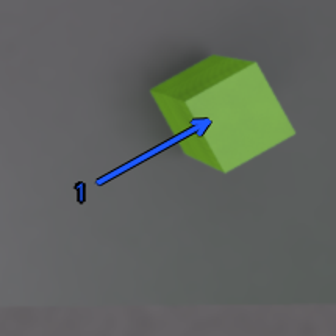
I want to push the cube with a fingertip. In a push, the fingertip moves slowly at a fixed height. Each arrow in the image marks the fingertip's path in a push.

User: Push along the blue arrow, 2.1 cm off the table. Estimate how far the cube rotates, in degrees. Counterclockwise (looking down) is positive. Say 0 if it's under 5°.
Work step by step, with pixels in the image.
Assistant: The push goes from (98, 182) to (207, 121).
In the image, it goes mostly right.
The center of mass is at (218, 110). Projected to the push's height, it's at (224, 112).
The push's line passes through the center of mass.
Pushing right, through the center of mass, slides it with almost no turn.
Answer: 0
